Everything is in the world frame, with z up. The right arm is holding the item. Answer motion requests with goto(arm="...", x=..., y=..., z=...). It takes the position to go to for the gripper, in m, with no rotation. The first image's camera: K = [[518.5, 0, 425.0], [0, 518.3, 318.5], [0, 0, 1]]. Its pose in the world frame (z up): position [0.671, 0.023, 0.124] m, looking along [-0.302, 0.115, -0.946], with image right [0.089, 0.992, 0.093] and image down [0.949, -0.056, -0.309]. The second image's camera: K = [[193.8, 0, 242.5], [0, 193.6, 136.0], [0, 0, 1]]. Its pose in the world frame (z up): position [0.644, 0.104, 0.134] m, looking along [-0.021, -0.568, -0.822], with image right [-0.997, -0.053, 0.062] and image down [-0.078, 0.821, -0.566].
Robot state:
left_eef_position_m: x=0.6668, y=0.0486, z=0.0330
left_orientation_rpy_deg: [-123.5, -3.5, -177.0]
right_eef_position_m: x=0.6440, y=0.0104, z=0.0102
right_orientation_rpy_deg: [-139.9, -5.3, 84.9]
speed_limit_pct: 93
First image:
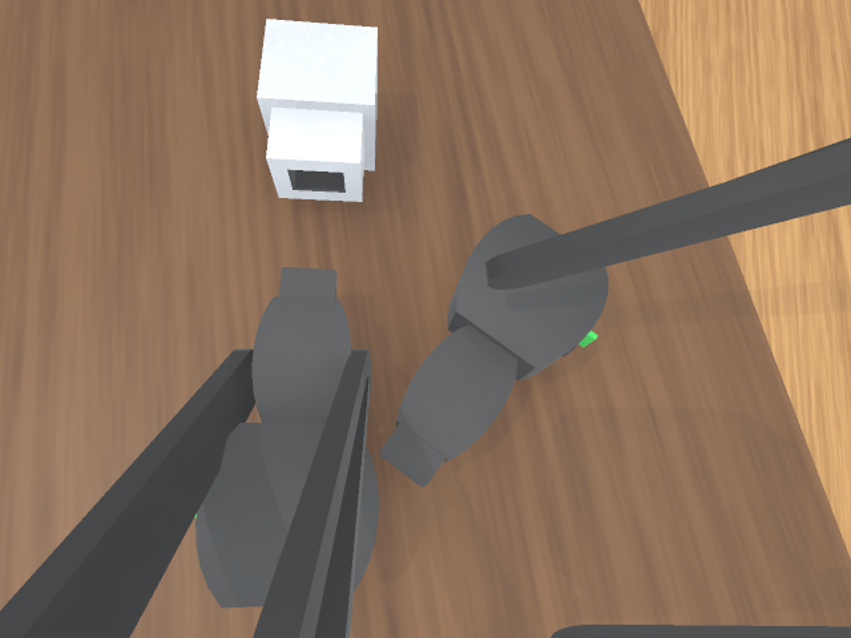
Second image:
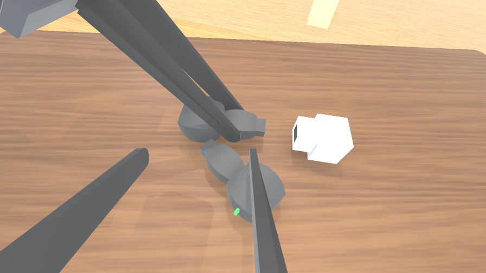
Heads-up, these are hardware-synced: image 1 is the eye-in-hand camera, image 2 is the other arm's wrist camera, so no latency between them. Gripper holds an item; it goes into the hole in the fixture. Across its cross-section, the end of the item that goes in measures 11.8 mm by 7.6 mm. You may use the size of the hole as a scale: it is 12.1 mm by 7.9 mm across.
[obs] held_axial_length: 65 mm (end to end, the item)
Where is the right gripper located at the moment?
x=0.6440, y=0.0104, z=0.0102

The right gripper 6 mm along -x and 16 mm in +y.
goto(arm="right", x=0.6380, y=0.0264, z=0.0102)

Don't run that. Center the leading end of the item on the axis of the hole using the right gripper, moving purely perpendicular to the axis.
goto(arm="right", x=0.6440, y=0.0104, z=0.0101)
